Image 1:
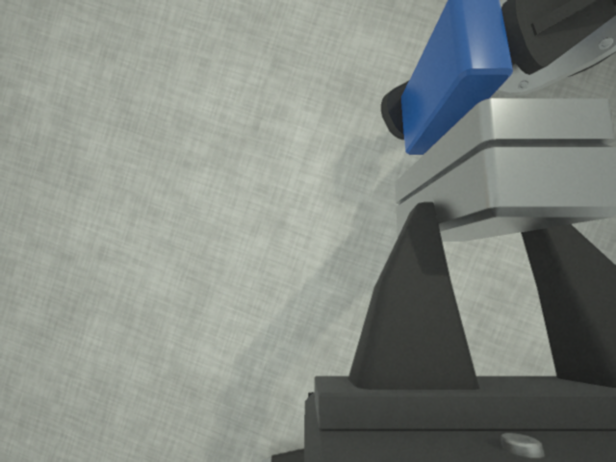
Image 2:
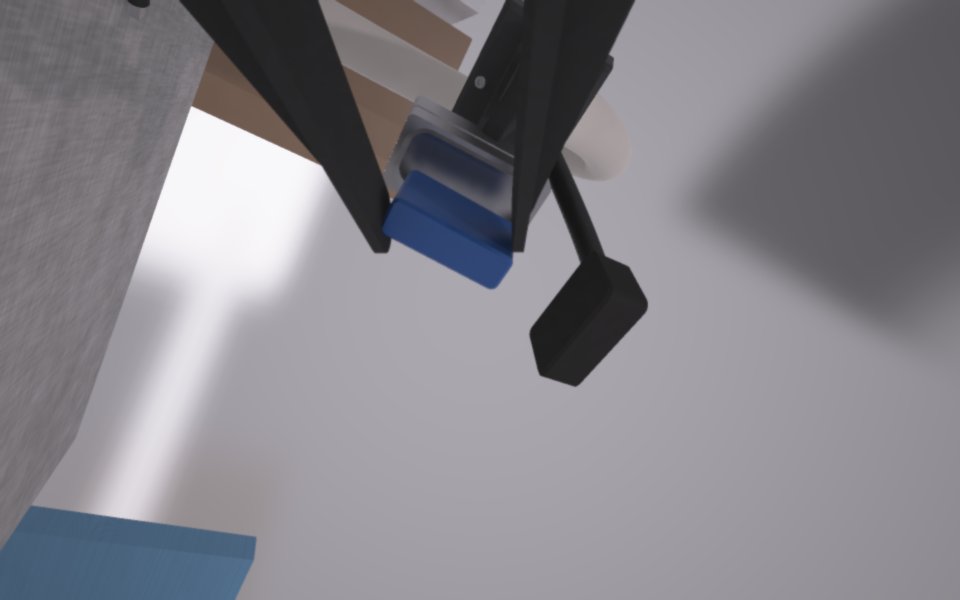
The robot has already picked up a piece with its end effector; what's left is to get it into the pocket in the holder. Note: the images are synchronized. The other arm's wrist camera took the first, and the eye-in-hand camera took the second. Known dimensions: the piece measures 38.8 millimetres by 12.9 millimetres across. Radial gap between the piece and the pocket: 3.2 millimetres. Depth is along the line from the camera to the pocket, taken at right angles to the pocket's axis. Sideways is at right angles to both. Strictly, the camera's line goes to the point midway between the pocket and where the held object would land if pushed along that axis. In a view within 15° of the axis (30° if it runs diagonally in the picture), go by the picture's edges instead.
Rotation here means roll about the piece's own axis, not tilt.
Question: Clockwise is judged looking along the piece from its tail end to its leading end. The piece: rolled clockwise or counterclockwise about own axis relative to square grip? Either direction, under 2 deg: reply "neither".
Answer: Clockwise

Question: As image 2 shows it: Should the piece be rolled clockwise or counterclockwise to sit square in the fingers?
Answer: Counterclockwise
